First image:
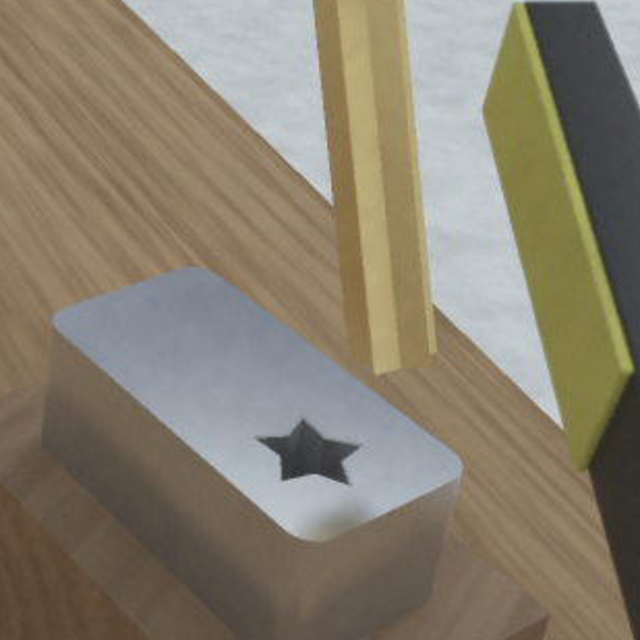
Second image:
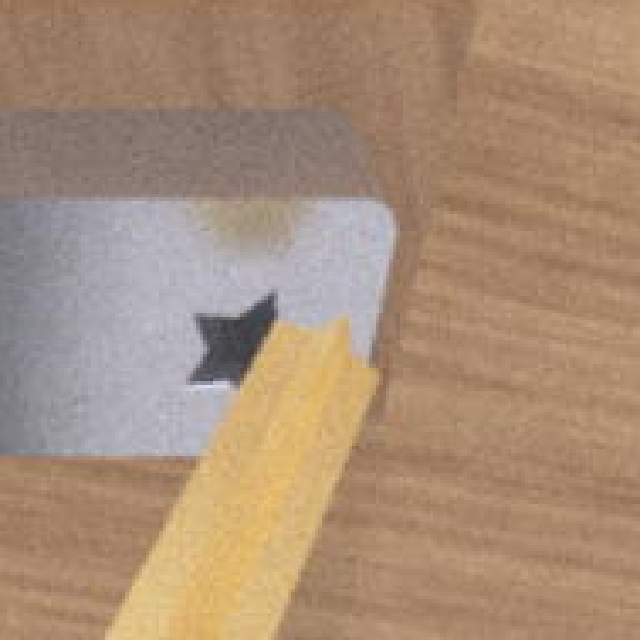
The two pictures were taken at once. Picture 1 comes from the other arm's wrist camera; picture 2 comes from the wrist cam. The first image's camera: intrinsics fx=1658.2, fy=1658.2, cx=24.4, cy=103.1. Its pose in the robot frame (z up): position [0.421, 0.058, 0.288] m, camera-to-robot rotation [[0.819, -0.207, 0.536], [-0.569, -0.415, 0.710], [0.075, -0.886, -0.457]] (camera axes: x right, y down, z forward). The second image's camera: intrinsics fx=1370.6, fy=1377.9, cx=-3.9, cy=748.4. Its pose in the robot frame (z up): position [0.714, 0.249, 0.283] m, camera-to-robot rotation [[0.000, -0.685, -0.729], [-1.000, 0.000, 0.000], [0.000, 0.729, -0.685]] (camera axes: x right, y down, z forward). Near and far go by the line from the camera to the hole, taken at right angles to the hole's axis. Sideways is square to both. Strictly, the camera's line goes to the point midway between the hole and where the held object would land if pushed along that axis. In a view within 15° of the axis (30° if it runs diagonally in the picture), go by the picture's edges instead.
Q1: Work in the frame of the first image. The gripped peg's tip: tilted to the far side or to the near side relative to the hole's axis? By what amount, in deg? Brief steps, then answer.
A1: If it were straight, the gripped peg would be seen about 56° from end-on
It's seen about 72° from end-on
Its back end leans 72 - 56 = 16° to the far side, so its tip points to the near side
Final answer: 16 degrees to the near side
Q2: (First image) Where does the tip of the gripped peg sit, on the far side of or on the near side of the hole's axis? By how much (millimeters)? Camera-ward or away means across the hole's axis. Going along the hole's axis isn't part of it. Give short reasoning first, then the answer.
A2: The first image: tip at (395, 360), hole at (310, 451)
The second image: tip at (319, 362), hole at (244, 352)
Let g be the gap along the axis, d the offset away from the first image's camera, and s the offset to the right in the first image
s ≈ 11.1 mm
In the first image it looks 18.4 mm out along the axis: 0.79 g + 0.61 d - 0.01 s = 18.4
In the second image it looks 3.9 mm out along the axis: 0.53 g - 0.8 d - 0.28 s = 3.9
Solving: g = 20.0 mm, d = 4.5 mm
Final answer: 4.5 mm to the far side
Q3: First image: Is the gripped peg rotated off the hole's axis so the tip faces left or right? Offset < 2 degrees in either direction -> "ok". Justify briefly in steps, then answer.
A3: Tip at (395, 360)
50 mm back along its center line: (367, 76)
If it were straight, that would be at (451, 104)
The difference has a component of 88.0 px left
At about 6.25 px/mm, that's 88.0 / 6.25 = 14.1 mm
Its back end leans asin(14.1 / 50) = 16° that way, so its tip points right
Final answer: right
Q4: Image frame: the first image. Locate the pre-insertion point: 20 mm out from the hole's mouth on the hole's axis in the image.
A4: (328, 360)
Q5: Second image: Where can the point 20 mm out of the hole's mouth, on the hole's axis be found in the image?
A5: (263, 430)
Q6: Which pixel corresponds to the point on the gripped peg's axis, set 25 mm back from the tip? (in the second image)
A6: (272, 461)
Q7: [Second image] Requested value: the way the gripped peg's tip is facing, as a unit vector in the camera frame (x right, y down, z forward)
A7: [0.38, -0.66, 0.65]
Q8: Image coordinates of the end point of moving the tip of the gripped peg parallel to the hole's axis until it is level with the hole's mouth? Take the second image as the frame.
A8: (296, 286)
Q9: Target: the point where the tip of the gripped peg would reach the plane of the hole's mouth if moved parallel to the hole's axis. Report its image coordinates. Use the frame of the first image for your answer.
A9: (375, 452)
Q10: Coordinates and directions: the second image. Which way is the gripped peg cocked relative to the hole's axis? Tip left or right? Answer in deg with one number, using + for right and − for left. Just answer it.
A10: 20
